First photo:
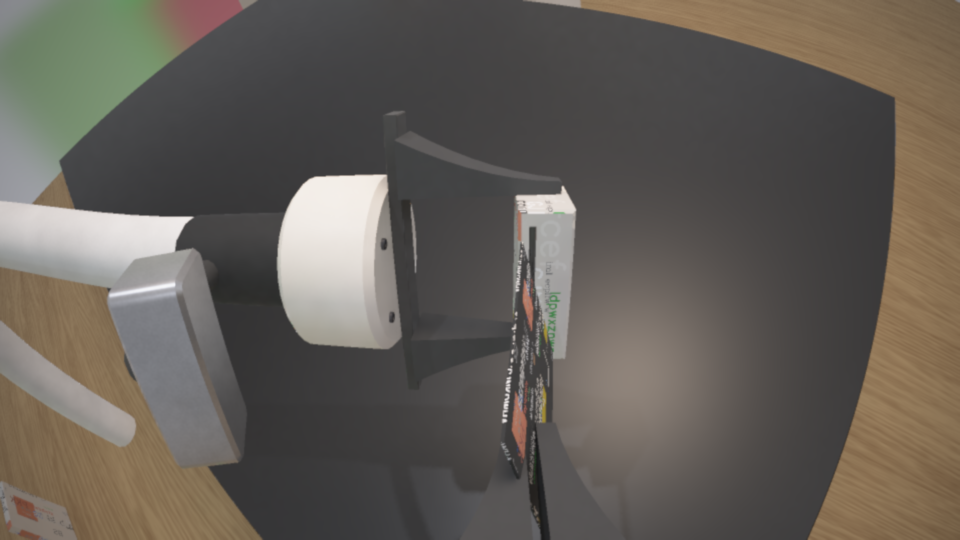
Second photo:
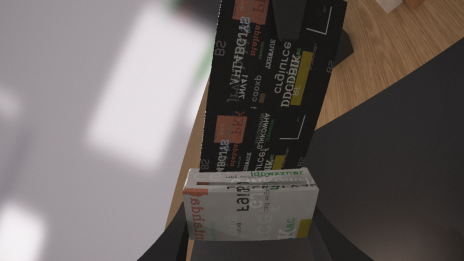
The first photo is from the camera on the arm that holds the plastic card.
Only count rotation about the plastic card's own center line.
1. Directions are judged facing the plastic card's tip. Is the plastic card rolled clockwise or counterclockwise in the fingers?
clockwise
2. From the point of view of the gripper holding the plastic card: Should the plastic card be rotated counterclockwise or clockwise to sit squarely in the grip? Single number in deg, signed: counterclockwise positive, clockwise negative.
-15
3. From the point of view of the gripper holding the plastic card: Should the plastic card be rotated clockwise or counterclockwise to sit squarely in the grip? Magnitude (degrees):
clockwise, 15°
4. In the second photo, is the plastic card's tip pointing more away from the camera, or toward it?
away
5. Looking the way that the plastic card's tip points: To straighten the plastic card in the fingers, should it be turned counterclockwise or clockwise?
clockwise
